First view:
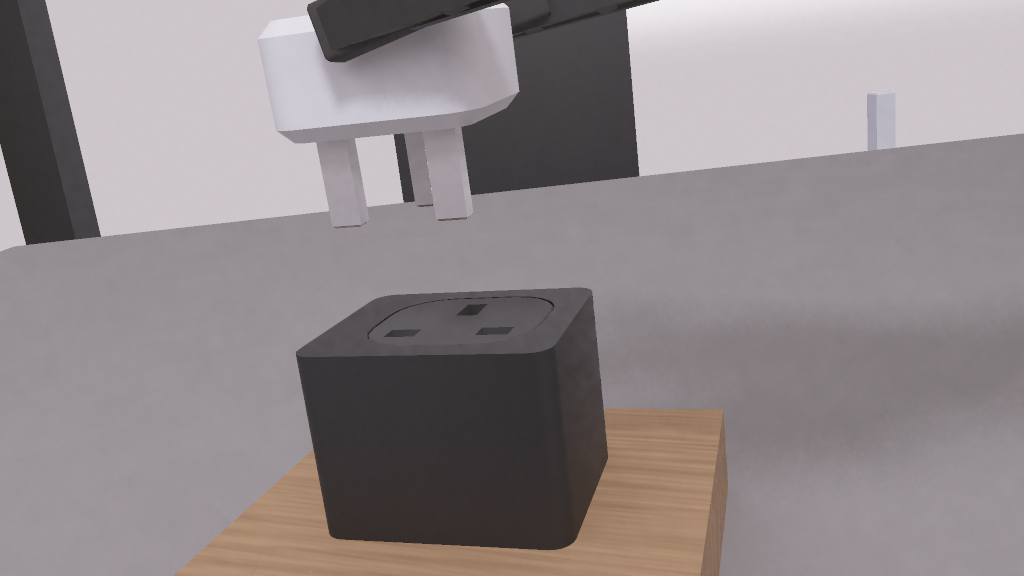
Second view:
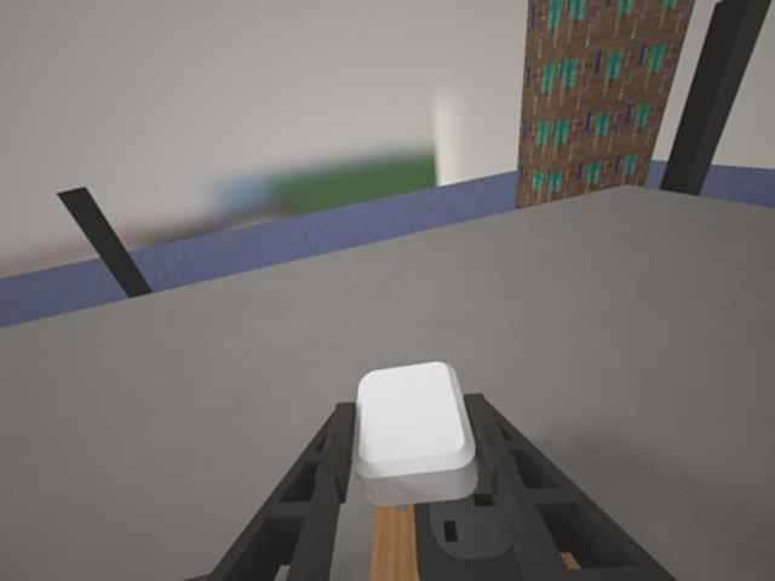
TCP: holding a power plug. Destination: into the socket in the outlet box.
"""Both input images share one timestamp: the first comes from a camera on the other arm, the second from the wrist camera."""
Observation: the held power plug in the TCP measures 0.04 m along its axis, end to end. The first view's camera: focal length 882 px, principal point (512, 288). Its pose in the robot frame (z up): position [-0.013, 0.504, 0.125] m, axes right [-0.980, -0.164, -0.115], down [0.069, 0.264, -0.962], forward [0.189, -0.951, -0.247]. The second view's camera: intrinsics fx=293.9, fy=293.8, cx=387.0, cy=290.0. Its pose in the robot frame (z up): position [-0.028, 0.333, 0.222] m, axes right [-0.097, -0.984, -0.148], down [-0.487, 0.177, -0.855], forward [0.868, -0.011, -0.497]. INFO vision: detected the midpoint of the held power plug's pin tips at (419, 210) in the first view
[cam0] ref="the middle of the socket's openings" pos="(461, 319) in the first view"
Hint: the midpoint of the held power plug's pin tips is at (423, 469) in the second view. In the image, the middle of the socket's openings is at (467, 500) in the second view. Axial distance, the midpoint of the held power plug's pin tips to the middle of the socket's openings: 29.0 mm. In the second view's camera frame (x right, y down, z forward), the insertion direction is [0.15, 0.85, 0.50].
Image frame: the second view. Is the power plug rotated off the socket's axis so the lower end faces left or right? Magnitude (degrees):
Right, 2.5 degrees
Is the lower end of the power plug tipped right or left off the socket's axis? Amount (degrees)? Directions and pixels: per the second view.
Right, 2.5 degrees
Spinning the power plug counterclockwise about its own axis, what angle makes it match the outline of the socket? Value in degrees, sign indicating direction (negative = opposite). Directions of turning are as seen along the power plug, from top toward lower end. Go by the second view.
-1.3
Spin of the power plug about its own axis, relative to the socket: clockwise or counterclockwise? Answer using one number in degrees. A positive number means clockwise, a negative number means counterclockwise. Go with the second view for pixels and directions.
-1.3
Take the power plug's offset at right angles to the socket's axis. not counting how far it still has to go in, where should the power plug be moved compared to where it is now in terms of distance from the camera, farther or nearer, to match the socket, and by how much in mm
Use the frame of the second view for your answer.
farther, 2 mm
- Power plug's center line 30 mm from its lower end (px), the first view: (395, 61)
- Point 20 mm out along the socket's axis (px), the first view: (450, 235)
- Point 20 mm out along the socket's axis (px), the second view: (466, 476)
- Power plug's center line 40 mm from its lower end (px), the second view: (407, 405)
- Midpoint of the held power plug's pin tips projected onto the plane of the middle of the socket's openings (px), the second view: (428, 504)
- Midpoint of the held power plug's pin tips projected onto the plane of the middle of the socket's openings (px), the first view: (438, 344)
